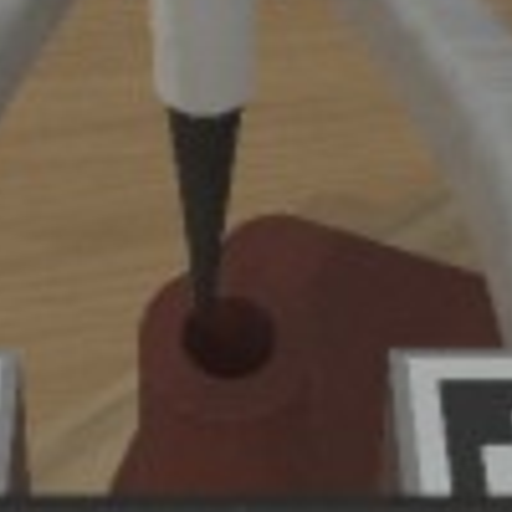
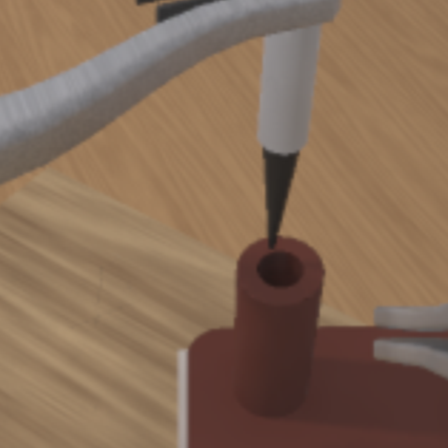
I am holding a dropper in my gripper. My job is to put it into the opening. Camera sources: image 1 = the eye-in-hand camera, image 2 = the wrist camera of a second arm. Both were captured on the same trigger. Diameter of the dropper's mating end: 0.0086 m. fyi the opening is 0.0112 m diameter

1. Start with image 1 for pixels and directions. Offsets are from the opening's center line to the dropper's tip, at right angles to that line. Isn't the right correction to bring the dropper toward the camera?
No
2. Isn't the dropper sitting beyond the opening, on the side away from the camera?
No
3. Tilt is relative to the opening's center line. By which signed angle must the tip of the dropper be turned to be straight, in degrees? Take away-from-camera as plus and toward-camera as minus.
+2°
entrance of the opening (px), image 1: [229, 336]
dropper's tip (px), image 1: [204, 312]
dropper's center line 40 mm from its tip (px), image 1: [204, 52]
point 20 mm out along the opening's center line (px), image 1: [233, 221]
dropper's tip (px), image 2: [271, 246]
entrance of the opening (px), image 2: [280, 269]
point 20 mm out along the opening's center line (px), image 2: [284, 215]
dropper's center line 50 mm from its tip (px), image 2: [287, 88]
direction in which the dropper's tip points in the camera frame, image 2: [-0.04, 0.63, 0.78]
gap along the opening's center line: 6.0 mm
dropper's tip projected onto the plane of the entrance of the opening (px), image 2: [270, 261]
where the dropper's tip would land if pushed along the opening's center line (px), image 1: [203, 346]
